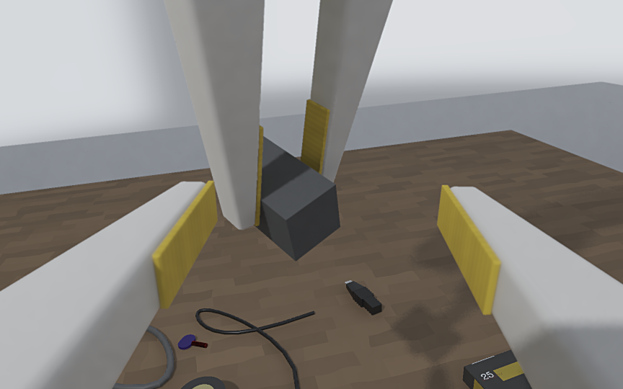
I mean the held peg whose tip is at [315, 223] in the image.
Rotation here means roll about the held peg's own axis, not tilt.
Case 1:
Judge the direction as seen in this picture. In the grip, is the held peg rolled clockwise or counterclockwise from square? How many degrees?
Counterclockwise, 17 deg
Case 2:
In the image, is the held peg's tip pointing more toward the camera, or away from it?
Toward
